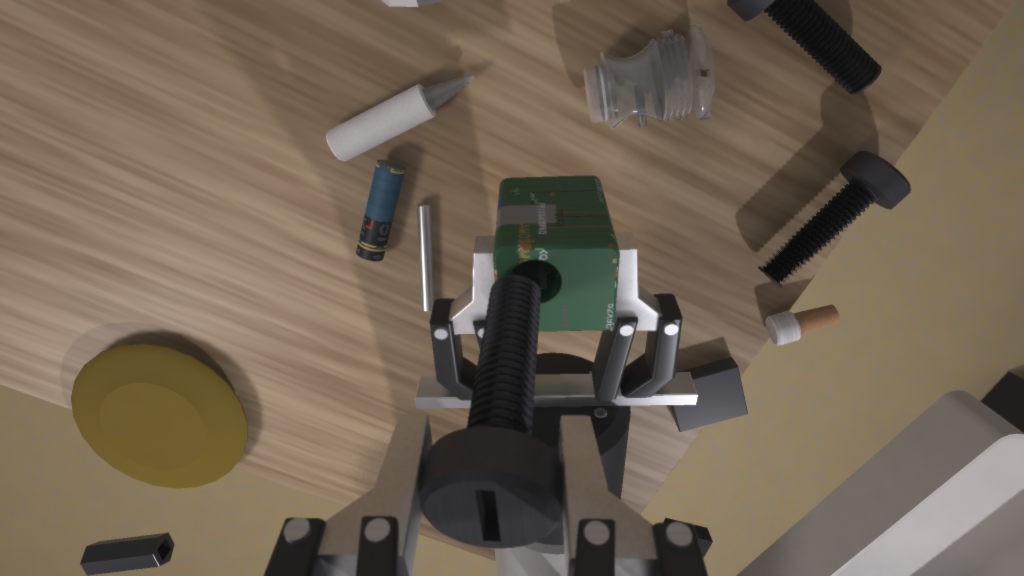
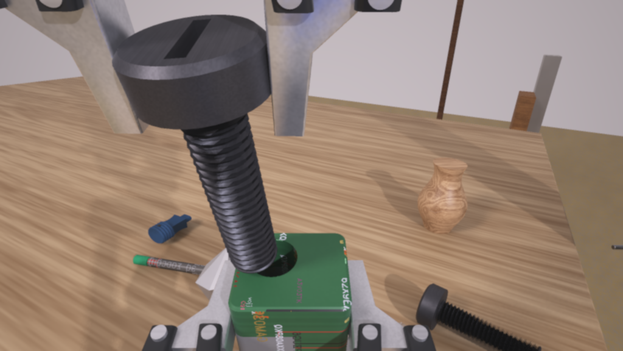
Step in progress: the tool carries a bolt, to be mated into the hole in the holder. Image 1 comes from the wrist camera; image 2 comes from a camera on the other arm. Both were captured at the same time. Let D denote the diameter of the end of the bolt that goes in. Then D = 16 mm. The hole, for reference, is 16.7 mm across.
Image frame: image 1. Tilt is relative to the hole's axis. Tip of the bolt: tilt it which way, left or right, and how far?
4° to the left
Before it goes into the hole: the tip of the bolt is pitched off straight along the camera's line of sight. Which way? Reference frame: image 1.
Toward the lens
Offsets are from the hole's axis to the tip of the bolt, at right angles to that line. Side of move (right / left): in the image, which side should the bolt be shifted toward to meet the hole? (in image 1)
Right
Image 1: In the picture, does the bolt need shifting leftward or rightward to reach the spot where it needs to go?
It needs shifting rightward.
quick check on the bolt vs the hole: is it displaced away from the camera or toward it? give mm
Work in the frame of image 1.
away from the camera, 2 mm
